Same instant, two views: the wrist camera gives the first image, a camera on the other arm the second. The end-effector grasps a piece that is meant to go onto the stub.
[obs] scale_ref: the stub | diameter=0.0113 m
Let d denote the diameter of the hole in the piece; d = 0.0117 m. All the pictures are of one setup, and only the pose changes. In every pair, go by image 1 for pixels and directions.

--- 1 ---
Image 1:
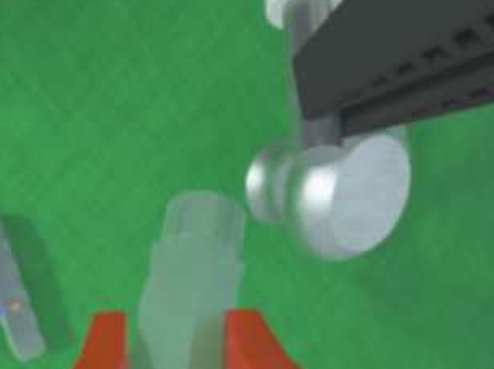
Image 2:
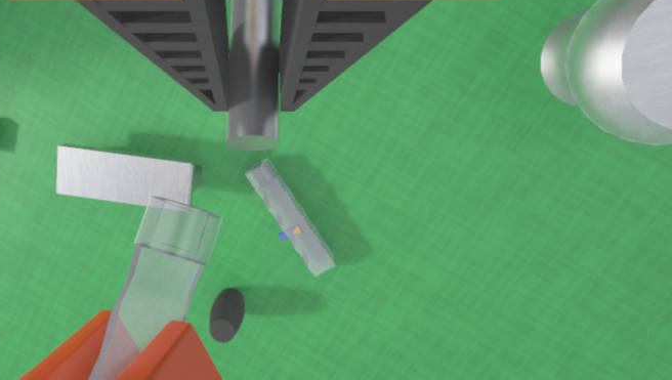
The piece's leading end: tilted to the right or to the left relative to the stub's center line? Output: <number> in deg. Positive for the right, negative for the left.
10
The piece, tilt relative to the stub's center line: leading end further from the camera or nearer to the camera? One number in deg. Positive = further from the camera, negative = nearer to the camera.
12

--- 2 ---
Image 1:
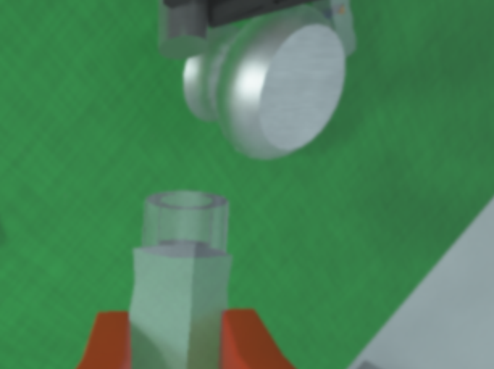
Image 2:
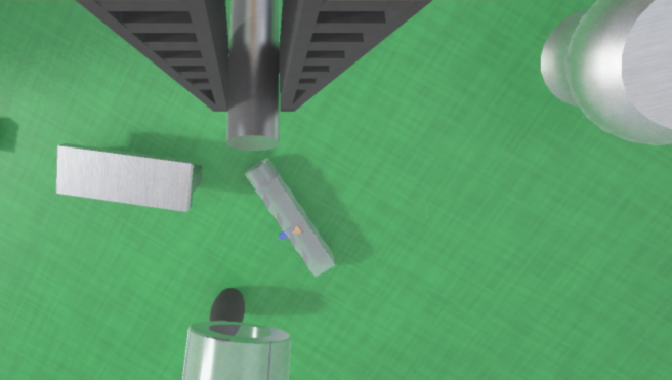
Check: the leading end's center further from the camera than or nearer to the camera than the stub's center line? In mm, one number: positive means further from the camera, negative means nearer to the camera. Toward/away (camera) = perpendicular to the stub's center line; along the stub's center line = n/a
-2.5
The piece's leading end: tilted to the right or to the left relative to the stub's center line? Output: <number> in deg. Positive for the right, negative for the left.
4
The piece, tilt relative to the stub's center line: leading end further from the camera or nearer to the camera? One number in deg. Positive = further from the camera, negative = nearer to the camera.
2

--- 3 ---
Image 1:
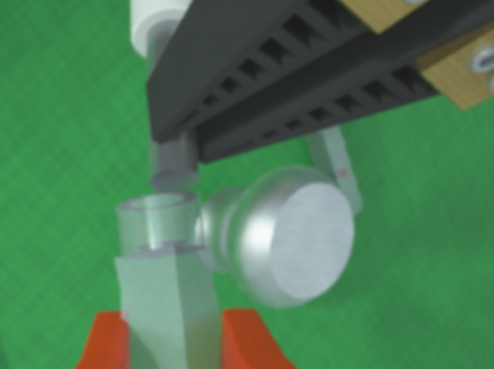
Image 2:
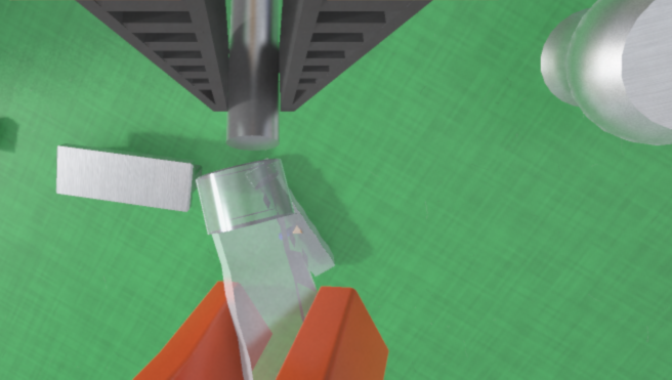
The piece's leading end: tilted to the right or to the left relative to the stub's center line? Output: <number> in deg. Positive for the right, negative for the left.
-4
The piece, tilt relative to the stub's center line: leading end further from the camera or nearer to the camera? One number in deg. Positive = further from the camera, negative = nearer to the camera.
-16

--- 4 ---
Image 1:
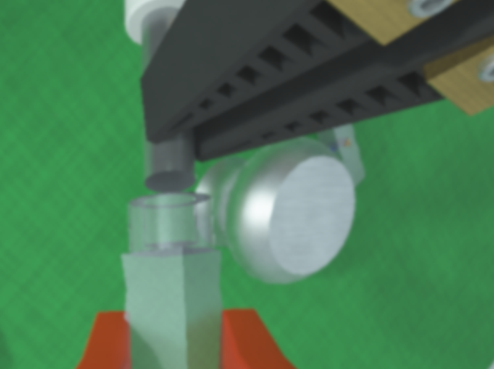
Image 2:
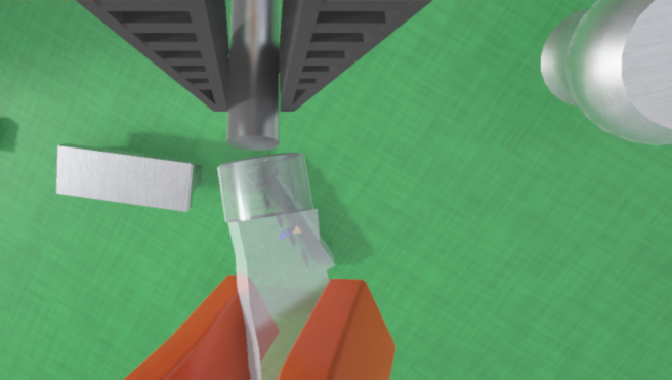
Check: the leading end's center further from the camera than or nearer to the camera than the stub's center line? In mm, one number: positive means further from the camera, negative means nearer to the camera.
2.7
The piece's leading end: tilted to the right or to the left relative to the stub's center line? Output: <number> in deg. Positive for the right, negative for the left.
-1
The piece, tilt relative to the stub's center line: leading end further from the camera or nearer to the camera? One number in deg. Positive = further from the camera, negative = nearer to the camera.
-13

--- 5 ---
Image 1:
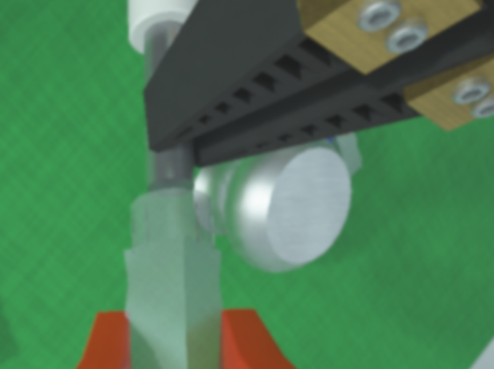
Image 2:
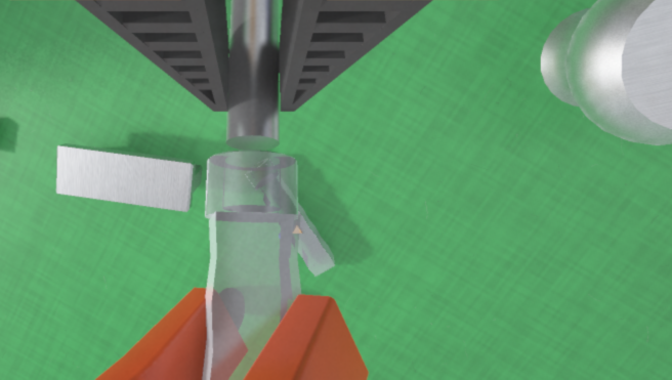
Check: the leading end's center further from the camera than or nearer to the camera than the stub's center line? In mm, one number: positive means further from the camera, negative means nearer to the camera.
0.0
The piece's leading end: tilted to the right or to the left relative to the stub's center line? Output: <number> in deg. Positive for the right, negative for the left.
0
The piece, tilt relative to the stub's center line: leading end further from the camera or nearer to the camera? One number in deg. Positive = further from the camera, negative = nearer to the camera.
0

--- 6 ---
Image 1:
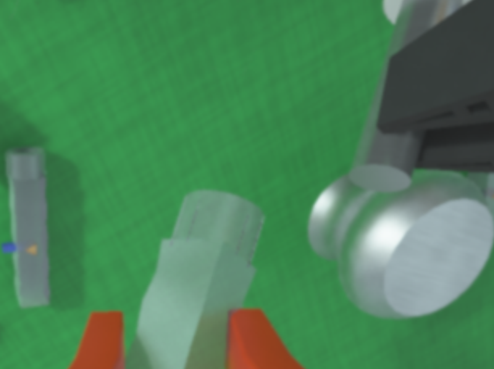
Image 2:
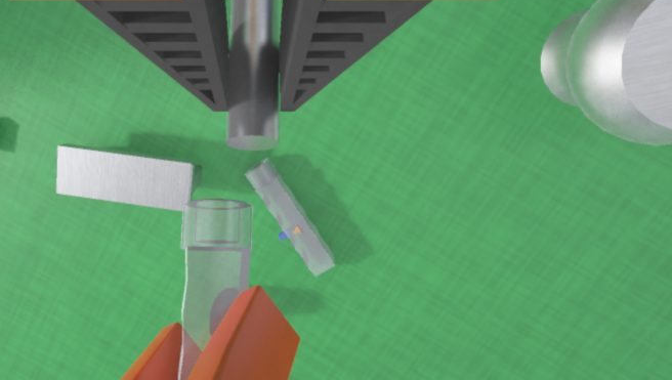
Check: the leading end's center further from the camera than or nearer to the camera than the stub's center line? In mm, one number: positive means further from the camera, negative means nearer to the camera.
11.5
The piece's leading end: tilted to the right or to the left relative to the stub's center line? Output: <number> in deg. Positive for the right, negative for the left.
-1
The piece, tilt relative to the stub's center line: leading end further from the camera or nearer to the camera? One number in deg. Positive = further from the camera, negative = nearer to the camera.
1
